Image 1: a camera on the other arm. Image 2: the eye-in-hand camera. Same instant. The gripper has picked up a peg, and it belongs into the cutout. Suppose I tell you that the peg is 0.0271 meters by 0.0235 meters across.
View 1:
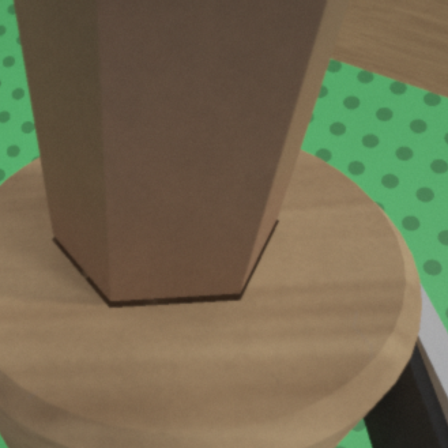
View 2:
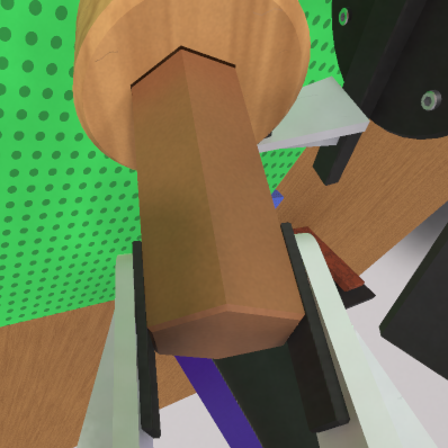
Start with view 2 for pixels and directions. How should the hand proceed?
It's lined up and straight, so guide it straight in.
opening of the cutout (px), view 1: x=161, y=230
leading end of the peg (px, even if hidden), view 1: x=161, y=229
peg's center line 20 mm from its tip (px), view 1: x=174, y=58
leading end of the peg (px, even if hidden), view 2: x=182, y=101
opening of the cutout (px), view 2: x=182, y=101
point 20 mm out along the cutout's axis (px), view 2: x=192, y=161
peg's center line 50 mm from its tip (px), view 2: x=212, y=283
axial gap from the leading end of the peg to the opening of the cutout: 0 mm
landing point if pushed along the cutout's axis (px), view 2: x=182, y=101
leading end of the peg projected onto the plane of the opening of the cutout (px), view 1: x=161, y=230
